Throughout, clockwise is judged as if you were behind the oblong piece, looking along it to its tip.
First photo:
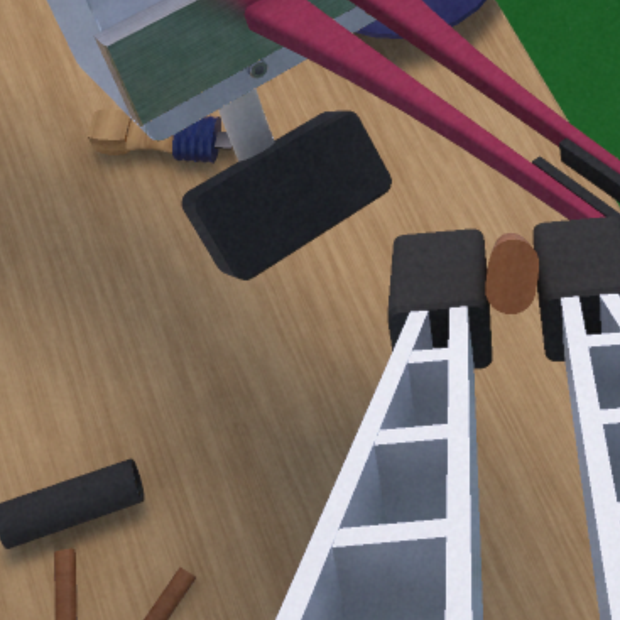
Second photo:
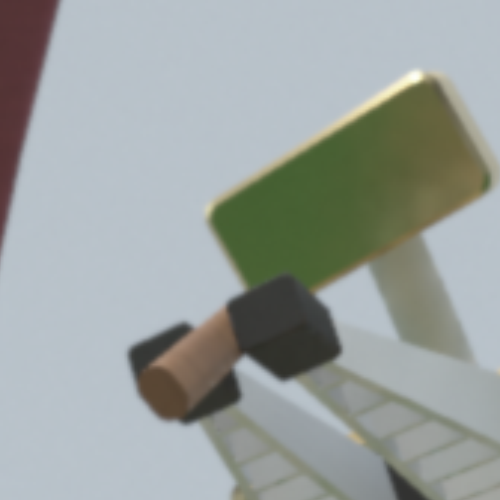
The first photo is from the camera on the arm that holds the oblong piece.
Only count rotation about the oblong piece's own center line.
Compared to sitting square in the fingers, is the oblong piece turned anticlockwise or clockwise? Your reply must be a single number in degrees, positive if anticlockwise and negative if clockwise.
-12
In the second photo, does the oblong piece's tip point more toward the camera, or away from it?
Toward
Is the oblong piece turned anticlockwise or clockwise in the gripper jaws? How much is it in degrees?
12° clockwise
